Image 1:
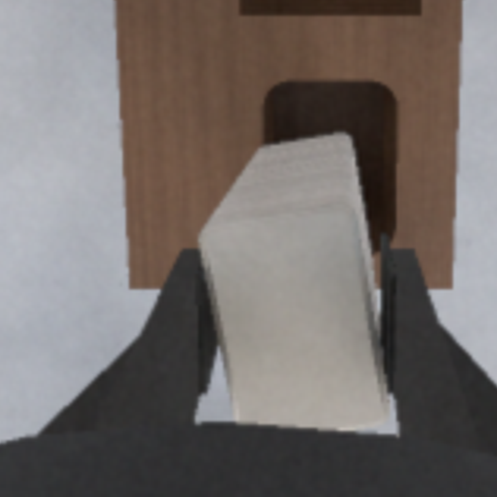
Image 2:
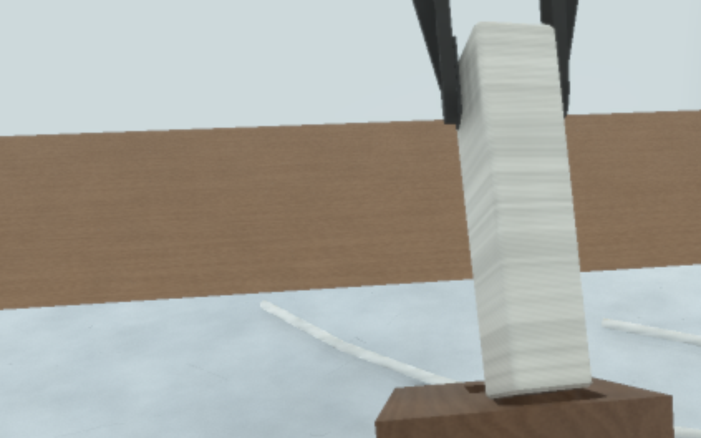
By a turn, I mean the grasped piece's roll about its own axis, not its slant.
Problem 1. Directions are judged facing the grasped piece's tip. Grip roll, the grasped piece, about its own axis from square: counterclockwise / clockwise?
clockwise
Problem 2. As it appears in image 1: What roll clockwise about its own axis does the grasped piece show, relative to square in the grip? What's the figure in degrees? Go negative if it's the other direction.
-10.0
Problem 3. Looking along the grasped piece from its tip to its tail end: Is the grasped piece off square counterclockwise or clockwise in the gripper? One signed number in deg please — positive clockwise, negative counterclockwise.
+10.0
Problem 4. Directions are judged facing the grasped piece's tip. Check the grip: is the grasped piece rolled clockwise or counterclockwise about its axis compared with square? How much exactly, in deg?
clockwise, 10.0°
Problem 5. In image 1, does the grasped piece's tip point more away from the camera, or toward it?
away
